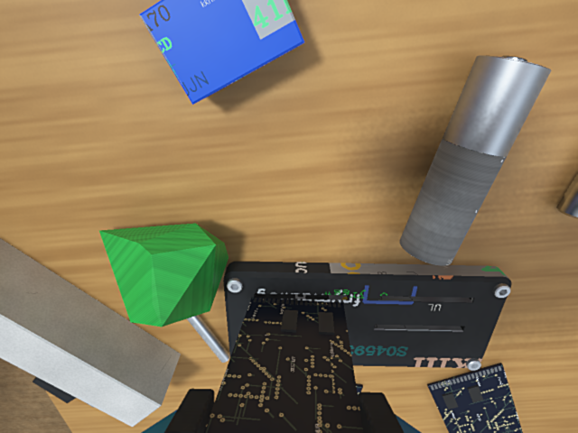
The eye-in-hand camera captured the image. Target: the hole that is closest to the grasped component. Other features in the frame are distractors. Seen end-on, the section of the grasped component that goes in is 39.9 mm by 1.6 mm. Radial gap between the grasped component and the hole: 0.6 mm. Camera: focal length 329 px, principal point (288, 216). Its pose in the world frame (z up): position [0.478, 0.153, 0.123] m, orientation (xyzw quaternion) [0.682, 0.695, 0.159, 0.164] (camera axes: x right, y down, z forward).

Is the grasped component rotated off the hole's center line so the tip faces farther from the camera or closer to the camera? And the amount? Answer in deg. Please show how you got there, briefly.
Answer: If it were straight, the grasped component would be seen about 41° from end-on
It's seen about 31° from end-on
Its tail end leans 41 - 31 = 10° closer to the camera, so its tip points farther from the camera
So: 10° farther
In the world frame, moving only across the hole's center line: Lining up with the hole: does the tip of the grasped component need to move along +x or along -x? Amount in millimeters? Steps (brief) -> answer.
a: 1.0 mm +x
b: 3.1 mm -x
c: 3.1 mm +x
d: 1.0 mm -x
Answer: Move right ≈ 1.8 mm, along [-0.05, 1.00, 0.00]
Move farther from the camera ≈ -0.9 mm, along [1.00, 0.05, 0.00]
x: 1.8 × -0.05 + -0.9 × 1.0 = -1.0 mm
So: d
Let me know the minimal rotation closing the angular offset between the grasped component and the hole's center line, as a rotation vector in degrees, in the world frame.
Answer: [-4, 10, 0]
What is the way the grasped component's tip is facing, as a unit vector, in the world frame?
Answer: [0.17, 0.07, -0.98]
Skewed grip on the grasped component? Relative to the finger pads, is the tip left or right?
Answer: Right
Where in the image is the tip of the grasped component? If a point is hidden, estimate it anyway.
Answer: (297, 301)
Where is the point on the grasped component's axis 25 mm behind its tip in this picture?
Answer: (293, 337)
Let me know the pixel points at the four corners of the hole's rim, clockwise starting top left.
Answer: (254, 293), (348, 295), (347, 300), (254, 298)
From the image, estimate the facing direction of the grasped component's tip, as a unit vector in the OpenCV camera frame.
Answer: [0.08, -0.29, 0.96]
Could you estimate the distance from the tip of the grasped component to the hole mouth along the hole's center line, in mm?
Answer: 1.6
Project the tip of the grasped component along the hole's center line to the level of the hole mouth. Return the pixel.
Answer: (297, 298)
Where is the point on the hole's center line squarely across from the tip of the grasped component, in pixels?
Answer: (301, 299)
